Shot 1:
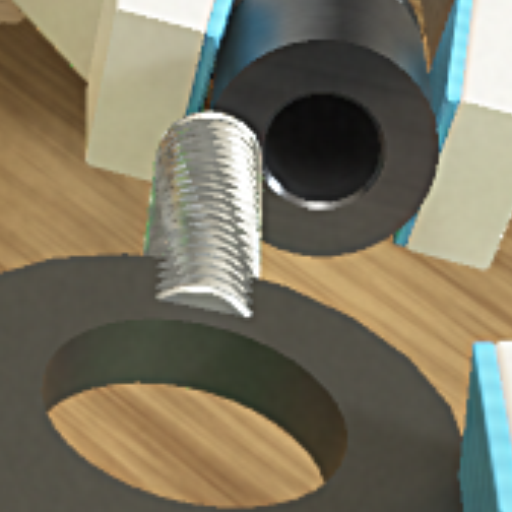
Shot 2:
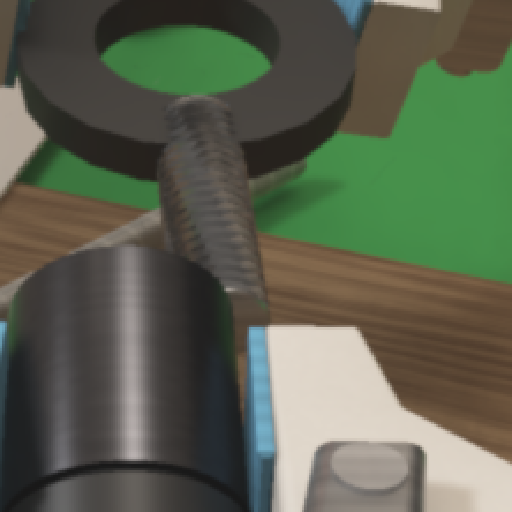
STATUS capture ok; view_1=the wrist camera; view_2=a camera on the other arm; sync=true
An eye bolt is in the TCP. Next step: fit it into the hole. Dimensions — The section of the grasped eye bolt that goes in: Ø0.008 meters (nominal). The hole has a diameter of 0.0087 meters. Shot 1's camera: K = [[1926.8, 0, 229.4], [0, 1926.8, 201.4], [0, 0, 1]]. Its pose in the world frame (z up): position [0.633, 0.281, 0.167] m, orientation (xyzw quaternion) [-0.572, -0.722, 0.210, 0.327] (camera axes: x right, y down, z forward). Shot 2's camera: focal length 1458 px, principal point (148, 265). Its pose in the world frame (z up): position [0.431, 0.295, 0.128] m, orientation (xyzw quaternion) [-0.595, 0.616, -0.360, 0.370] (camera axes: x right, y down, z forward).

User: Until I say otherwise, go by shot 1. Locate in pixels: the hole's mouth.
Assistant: (322, 150)
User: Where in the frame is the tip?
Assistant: (209, 157)
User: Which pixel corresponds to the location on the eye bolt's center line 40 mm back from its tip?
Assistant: (183, 488)
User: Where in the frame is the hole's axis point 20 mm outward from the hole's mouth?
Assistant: (323, 265)
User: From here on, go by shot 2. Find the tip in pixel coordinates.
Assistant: (222, 326)
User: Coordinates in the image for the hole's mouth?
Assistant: (120, 320)
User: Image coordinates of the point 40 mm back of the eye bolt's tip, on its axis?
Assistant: (182, 31)
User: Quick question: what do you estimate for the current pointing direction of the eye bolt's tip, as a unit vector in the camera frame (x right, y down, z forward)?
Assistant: [0.06, 0.70, -0.72]
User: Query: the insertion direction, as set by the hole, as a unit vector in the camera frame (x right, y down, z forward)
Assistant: [0.03, 0.76, -0.65]
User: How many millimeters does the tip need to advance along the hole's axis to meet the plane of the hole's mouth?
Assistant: 1.0 mm
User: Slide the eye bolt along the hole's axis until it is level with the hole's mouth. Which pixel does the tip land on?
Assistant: (223, 336)
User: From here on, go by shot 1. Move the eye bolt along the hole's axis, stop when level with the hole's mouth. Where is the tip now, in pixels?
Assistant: (210, 152)
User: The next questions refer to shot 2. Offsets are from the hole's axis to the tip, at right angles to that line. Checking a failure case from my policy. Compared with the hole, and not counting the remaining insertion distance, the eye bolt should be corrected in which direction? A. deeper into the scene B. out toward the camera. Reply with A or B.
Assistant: B
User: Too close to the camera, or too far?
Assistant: Too far.
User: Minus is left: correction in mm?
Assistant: -7.9 mm
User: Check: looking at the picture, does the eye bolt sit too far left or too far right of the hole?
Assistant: Too far right
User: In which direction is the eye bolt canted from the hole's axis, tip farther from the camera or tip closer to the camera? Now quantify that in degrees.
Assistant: Closer, 5°
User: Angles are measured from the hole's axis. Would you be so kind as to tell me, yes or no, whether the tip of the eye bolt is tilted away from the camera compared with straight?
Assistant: No
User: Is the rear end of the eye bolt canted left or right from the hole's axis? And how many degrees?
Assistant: Left, 2°
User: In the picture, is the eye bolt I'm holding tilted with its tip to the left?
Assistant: No
